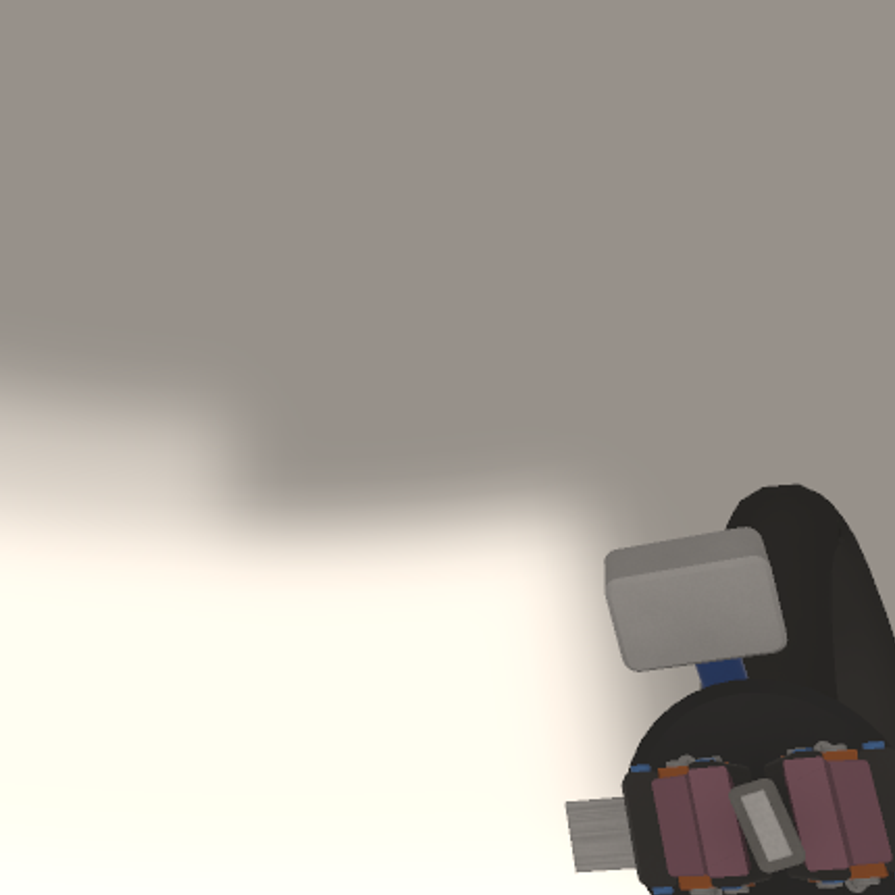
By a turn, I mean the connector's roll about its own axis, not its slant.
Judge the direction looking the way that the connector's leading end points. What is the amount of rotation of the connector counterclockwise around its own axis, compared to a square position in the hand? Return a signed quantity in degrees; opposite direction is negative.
-12
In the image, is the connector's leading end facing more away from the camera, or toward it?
Toward
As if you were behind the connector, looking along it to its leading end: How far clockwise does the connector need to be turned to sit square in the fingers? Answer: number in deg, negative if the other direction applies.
-12
